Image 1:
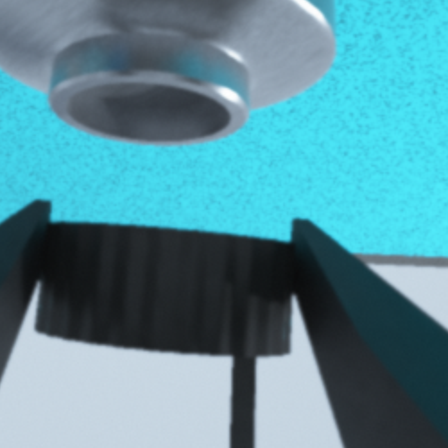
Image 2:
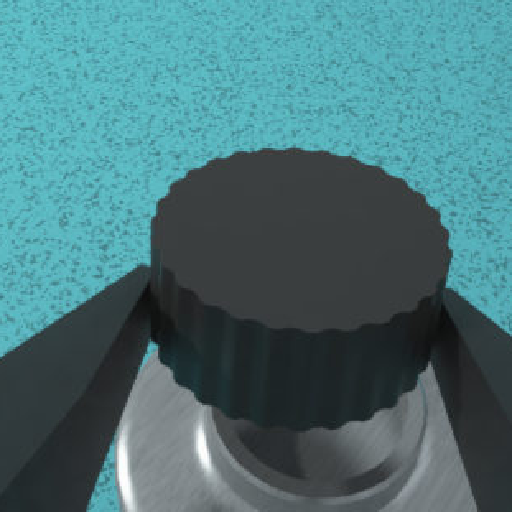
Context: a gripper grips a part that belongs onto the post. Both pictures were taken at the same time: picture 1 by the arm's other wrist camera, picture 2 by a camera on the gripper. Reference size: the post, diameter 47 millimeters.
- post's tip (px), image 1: (148, 114)
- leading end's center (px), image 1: (171, 233)
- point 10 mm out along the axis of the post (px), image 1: (144, 155)
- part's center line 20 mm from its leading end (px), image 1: (162, 330)
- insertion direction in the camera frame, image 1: [0.06, -0.91, 0.40]
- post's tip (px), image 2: (317, 396)
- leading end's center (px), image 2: (292, 319)
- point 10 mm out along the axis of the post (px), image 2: (321, 367)
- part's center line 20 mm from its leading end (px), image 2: (301, 235)
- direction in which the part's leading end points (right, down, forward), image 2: [-0.09, 0.86, 0.49]
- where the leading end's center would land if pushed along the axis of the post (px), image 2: (283, 403)
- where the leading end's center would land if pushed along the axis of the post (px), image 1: (178, 113)
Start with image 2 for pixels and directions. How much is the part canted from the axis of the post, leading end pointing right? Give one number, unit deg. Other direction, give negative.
0
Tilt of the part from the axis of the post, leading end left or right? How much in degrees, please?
0°
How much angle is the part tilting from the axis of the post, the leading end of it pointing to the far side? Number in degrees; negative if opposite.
-10
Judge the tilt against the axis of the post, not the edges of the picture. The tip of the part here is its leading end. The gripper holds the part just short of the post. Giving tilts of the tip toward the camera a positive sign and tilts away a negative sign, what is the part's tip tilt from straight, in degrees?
+10°
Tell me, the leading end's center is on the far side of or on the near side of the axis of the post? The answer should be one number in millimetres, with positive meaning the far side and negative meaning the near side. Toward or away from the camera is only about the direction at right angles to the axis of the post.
-2.8
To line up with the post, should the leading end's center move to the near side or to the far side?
far side
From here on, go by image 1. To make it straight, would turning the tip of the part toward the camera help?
No
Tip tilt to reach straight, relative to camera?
10° away from the camera.
